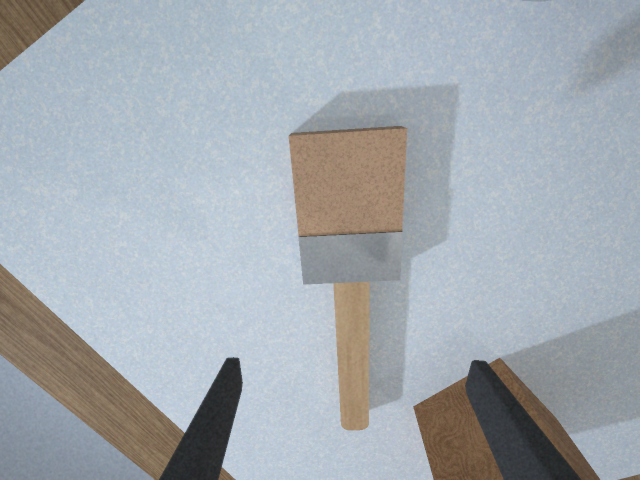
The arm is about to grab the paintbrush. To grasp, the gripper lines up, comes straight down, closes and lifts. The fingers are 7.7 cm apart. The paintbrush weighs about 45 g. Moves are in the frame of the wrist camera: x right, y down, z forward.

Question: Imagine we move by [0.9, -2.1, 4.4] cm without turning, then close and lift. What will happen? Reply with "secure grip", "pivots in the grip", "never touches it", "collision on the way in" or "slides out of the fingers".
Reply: never touches it
